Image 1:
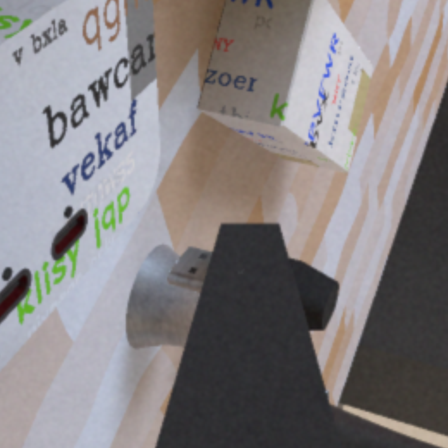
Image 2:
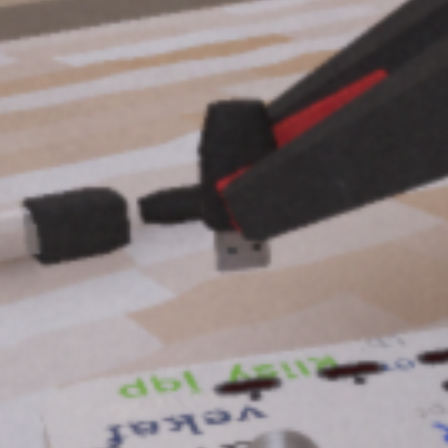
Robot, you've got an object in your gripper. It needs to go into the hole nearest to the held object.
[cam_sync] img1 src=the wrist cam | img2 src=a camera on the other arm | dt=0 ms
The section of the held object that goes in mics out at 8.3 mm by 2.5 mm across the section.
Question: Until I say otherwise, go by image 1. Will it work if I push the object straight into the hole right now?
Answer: Yes. It's lined up and straight, so slide it straight in.
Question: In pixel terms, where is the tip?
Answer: (178, 264)
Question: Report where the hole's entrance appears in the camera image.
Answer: (69, 234)
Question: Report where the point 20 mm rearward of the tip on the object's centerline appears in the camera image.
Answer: (301, 298)
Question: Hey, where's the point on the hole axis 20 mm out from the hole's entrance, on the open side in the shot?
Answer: (182, 264)
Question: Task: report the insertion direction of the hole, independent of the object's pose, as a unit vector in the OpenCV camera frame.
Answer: [-0.92, -0.20, 0.33]
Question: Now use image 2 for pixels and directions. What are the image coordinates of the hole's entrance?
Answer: (248, 386)
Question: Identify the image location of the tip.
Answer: (243, 267)
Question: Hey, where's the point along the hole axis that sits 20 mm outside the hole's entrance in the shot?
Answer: (242, 264)
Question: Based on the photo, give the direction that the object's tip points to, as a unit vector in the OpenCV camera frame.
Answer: [0.05, 0.91, 0.42]
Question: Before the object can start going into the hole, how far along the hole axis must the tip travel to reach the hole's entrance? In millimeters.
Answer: 19 mm
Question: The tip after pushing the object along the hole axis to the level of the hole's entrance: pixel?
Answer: (248, 385)
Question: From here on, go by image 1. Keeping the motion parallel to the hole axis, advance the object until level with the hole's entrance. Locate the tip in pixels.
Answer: (69, 234)
